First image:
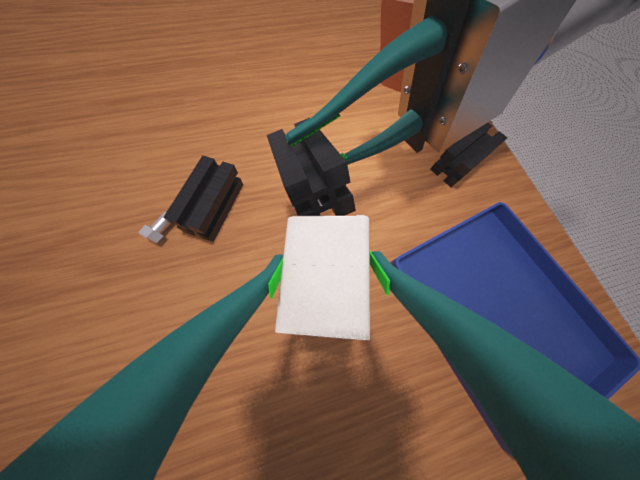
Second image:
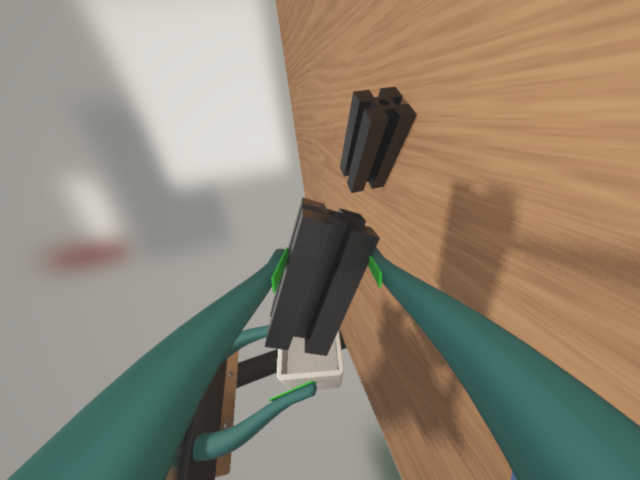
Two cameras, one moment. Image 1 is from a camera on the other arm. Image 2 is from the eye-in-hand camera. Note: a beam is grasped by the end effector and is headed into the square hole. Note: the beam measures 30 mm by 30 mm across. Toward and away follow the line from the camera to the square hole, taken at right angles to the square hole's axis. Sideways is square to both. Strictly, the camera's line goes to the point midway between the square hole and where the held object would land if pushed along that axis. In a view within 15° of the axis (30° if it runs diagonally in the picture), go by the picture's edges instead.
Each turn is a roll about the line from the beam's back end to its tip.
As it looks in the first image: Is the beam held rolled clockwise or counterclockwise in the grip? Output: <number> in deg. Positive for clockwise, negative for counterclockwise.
+5
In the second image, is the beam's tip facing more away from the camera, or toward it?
Away
